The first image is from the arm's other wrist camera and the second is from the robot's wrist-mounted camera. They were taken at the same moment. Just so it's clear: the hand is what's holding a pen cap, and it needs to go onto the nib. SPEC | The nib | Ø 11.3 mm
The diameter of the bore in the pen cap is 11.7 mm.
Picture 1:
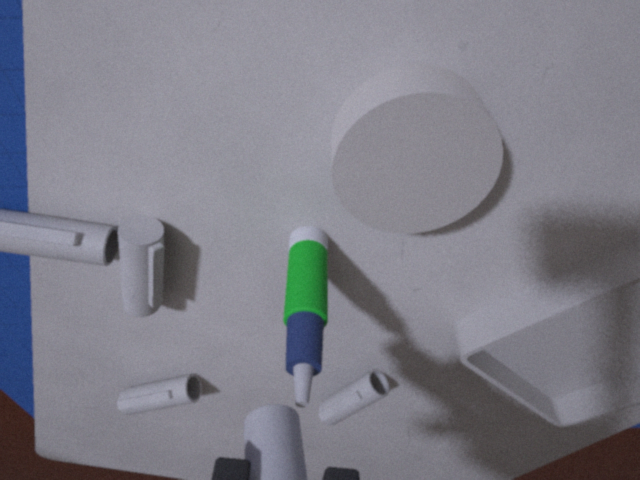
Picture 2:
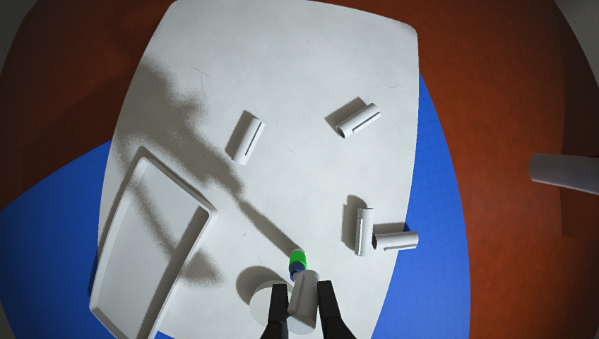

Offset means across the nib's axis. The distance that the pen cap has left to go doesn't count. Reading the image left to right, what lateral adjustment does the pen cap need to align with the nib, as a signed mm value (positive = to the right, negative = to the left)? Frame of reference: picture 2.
-7 mm

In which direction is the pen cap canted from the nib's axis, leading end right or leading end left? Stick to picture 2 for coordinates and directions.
right

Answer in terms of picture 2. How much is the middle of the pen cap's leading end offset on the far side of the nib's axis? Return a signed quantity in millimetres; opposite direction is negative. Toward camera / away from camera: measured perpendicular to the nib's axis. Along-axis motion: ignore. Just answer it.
-3

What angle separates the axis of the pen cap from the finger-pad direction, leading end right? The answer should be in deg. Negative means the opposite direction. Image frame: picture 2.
9.0

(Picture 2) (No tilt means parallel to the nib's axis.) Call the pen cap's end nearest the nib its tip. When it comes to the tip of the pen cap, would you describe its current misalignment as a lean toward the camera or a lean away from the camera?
Toward
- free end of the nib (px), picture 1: (302, 404)
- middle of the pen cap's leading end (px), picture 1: (271, 420)
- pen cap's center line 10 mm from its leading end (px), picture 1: (274, 458)
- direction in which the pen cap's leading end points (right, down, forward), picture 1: [-0.16, -0.55, 0.82]
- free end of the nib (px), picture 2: (297, 281)
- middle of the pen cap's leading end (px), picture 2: (308, 278)
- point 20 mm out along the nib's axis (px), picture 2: (296, 294)
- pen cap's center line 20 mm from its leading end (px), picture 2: (305, 298)
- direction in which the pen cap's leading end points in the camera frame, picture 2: [0.13, -0.10, 0.99]
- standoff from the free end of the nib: 4 mm
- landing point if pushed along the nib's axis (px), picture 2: (308, 276)
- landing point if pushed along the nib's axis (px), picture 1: (273, 407)

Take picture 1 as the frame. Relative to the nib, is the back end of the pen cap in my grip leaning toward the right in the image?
Yes
